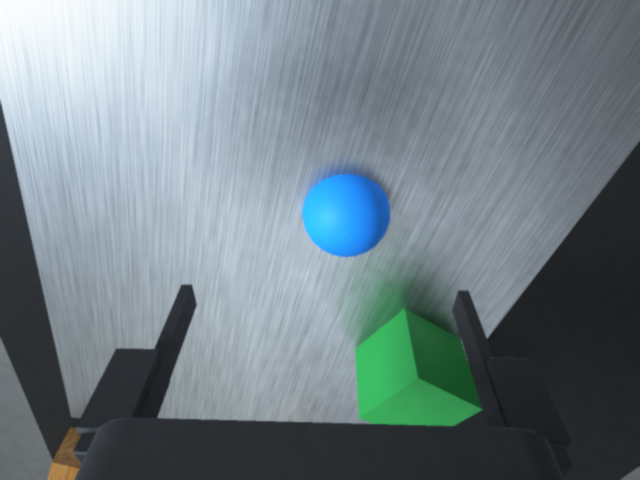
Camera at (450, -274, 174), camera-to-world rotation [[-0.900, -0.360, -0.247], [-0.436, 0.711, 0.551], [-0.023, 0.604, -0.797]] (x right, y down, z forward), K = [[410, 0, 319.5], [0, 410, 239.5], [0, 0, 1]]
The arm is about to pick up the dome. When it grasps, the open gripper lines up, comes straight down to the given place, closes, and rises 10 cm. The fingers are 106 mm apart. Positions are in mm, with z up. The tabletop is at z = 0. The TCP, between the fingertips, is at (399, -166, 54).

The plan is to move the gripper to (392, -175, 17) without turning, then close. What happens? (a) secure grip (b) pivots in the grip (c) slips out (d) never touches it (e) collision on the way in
c

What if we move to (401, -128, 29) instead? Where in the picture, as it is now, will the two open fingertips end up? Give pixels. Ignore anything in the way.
(184, 304) and (393, 309)

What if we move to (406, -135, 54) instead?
(162, 332) and (399, 337)

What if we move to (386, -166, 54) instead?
(226, 303) and (480, 309)

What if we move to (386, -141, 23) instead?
(222, 290) and (429, 295)

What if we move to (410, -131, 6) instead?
(181, 264) and (376, 268)

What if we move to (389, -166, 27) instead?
(231, 259) and (458, 264)
